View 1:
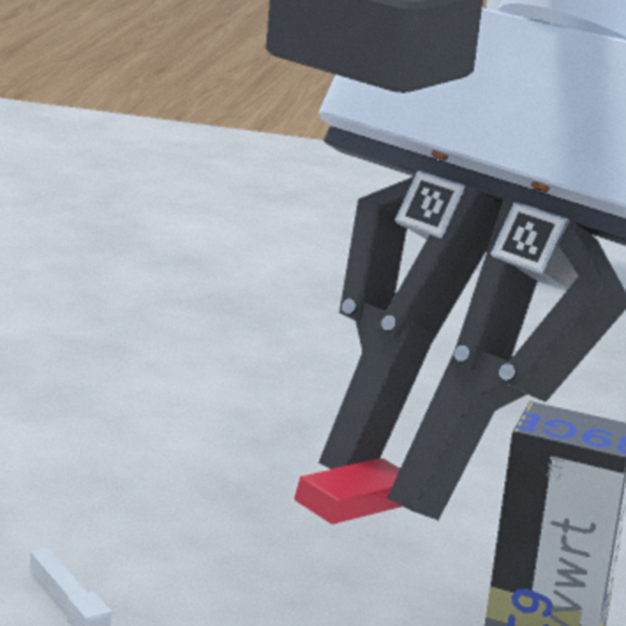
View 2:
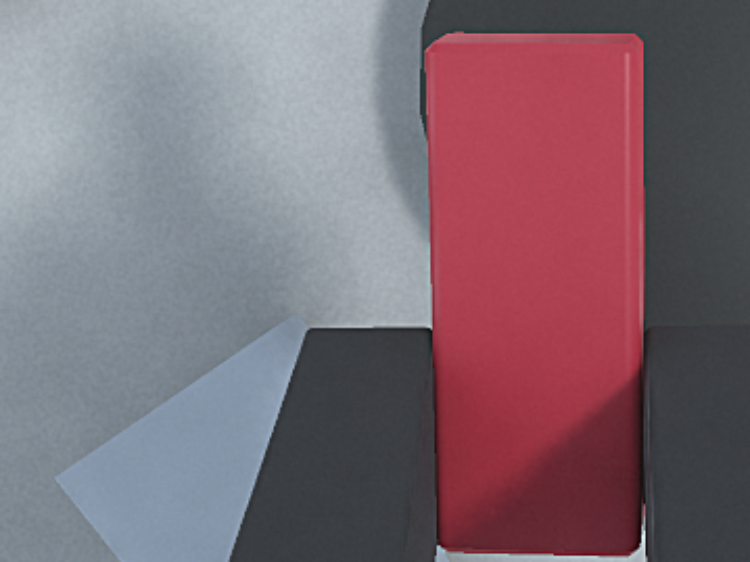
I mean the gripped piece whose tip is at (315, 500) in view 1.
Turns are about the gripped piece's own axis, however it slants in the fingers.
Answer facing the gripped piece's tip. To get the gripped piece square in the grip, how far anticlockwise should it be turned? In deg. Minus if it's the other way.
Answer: 4
